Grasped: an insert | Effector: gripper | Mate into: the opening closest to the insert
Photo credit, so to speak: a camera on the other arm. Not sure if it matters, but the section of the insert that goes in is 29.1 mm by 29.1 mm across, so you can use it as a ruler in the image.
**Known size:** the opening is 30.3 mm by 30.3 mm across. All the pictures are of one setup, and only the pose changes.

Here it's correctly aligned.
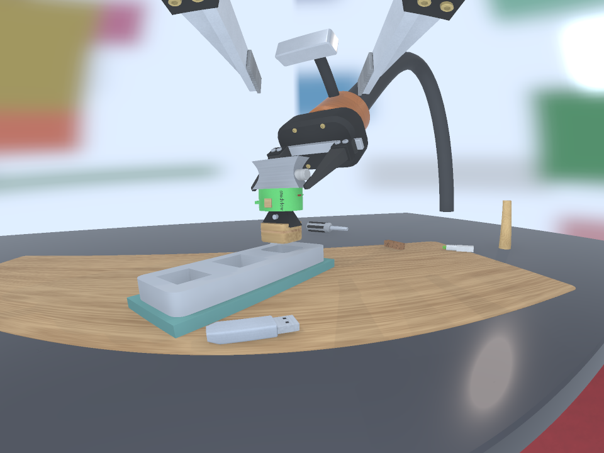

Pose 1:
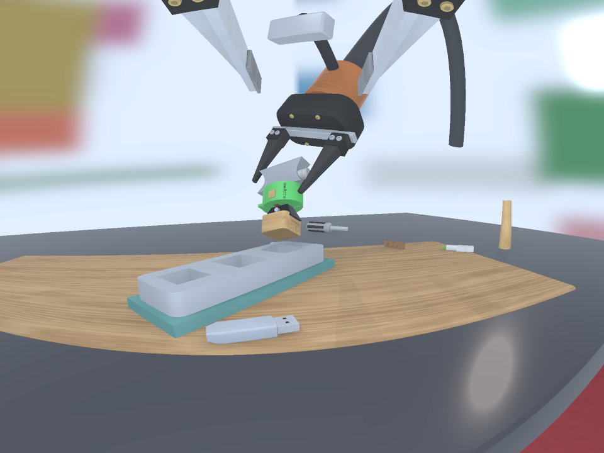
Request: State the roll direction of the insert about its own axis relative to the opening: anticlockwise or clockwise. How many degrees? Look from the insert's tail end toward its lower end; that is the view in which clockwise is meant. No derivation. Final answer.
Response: anticlockwise, 2 degrees
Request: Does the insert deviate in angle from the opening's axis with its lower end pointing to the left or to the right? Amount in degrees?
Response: left, 4 degrees
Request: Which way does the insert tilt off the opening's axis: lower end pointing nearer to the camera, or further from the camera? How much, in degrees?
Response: nearer, 28 degrees

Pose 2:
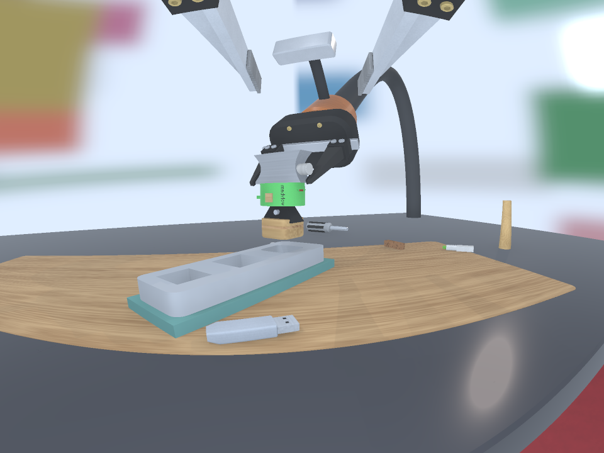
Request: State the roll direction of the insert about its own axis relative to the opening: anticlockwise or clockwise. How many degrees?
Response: clockwise, 2 degrees
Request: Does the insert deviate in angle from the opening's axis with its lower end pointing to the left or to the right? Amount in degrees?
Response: left, 1 degree
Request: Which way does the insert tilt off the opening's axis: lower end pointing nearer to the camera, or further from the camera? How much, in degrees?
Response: 0 degrees

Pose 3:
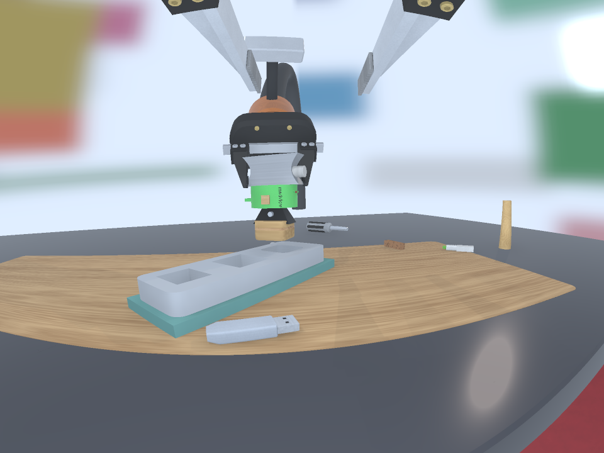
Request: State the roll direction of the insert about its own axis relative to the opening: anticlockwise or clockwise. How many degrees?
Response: anticlockwise, 15 degrees
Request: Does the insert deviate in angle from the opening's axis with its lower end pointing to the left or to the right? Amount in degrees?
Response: 0 degrees
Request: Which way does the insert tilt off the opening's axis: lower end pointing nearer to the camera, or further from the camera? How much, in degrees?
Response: 0 degrees

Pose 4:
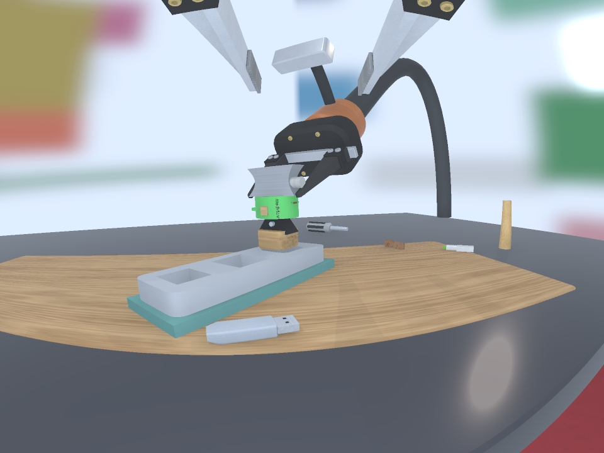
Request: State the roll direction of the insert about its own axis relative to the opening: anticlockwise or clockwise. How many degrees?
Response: 0 degrees
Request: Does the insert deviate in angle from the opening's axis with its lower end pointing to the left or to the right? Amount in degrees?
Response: right, 1 degree
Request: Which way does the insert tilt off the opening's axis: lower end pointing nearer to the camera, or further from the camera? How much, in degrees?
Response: further, 1 degree

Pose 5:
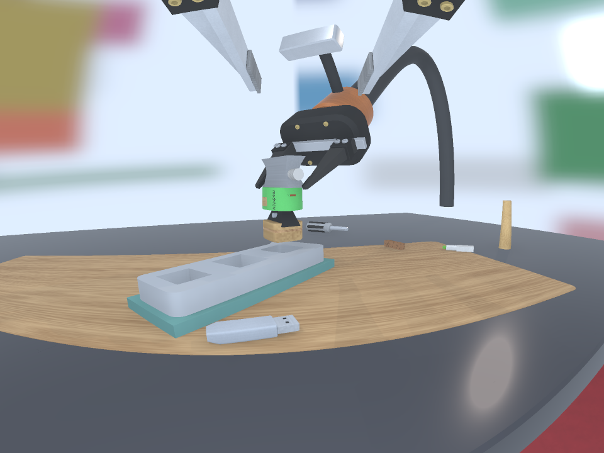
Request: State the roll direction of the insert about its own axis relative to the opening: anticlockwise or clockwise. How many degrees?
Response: clockwise, 25 degrees
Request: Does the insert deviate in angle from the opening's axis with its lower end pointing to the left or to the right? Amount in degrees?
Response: left, 1 degree
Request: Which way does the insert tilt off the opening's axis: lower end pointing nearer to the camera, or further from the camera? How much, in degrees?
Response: further, 3 degrees

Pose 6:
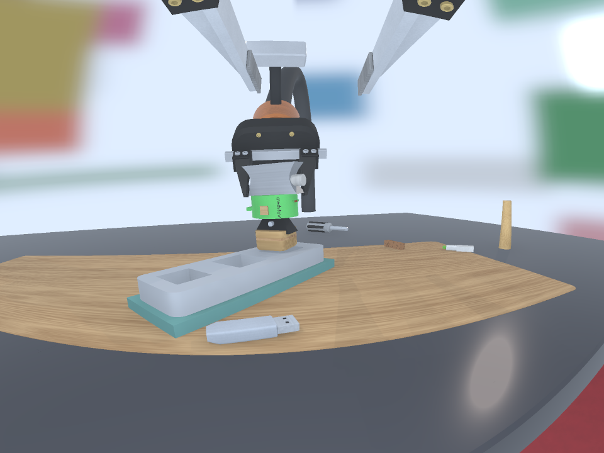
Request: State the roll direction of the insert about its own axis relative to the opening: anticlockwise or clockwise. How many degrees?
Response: anticlockwise, 9 degrees
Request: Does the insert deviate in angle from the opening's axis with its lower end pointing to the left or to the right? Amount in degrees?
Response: right, 2 degrees
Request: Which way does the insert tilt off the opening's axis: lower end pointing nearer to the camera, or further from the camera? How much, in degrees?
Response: further, 2 degrees
